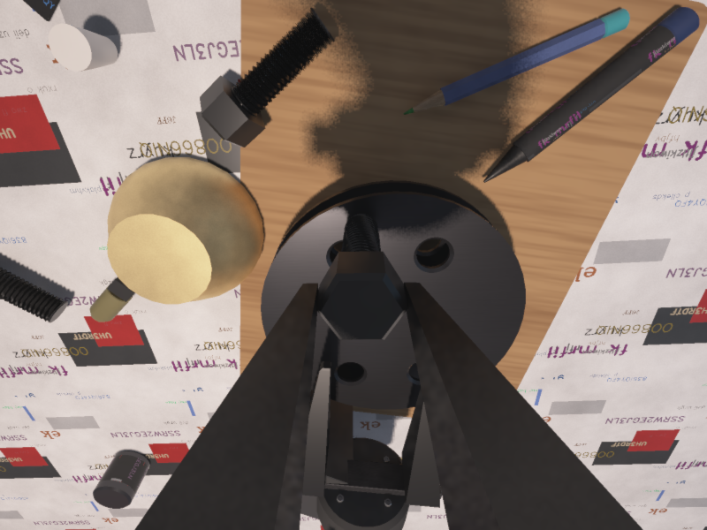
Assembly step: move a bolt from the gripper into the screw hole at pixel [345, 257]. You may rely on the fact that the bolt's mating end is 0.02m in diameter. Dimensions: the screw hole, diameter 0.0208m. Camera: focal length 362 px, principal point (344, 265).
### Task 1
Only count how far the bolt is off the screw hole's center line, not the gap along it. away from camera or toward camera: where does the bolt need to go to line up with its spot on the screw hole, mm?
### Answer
away from camera, 22.3 mm

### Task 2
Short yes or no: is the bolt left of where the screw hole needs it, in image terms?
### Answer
No

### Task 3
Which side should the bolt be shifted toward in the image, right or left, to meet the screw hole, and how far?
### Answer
Left, 9.3 mm

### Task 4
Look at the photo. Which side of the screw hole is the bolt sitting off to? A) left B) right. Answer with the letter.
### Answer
B
